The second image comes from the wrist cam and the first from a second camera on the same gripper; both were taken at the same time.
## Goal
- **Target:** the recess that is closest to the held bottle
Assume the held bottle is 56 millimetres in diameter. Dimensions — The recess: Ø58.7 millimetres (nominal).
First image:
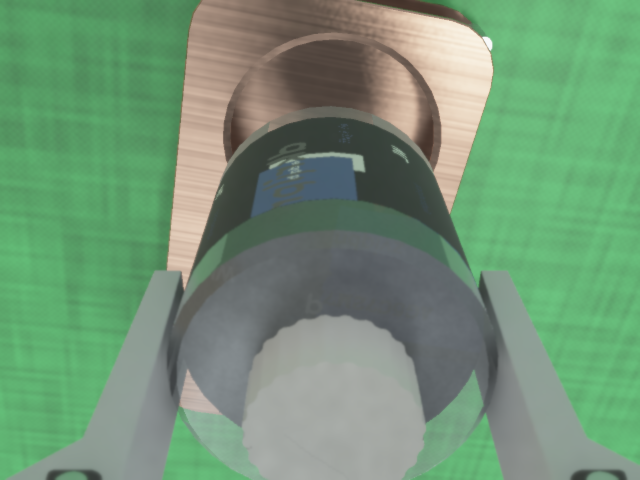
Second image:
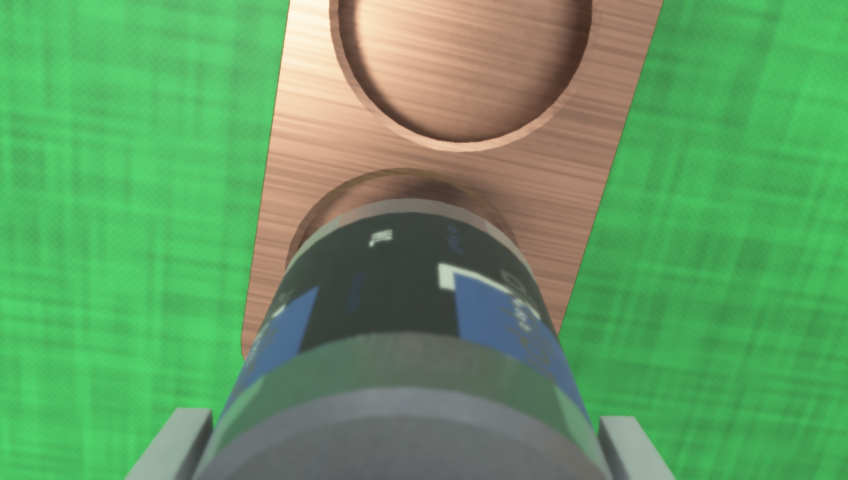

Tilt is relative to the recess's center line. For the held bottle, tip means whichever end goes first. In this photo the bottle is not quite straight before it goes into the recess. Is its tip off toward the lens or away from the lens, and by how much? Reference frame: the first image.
Away from the lens, 3°
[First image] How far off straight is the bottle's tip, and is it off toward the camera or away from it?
3°, away from the camera
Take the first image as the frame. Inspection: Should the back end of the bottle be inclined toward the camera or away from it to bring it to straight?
The back end should be inclined 3° away from the camera.
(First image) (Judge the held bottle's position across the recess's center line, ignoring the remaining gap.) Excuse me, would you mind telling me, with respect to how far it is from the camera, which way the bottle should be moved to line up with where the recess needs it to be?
Nearer the camera
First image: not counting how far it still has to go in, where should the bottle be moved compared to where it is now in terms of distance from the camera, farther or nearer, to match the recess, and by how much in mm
nearer, 5.3 mm
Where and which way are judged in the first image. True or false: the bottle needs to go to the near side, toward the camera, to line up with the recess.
True
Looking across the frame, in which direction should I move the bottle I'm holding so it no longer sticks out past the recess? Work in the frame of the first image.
To the right.
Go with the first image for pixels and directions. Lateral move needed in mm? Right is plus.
1.6 mm
